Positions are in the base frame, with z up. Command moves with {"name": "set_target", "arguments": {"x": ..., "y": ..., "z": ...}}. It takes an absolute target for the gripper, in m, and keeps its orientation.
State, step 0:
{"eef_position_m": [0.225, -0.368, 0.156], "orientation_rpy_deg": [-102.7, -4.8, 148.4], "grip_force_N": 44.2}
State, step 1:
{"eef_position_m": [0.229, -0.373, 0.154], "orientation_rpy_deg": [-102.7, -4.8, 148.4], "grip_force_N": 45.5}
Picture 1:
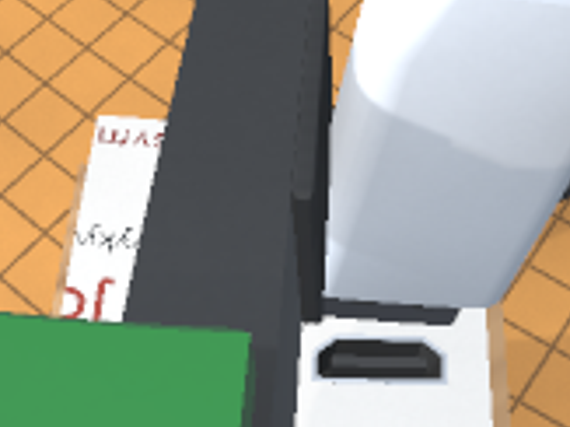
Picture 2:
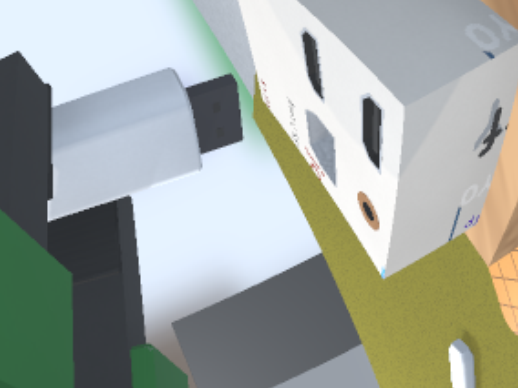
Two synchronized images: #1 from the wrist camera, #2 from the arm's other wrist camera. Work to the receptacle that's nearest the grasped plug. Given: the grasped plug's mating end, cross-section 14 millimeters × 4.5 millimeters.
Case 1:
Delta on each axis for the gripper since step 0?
[0.004, -0.005, -0.002]

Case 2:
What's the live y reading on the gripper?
-0.373

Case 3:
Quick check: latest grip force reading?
45.5 N

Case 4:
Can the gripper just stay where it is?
{"name": "set_target", "arguments": {"x": 0.229, "y": -0.373, "z": 0.154}}
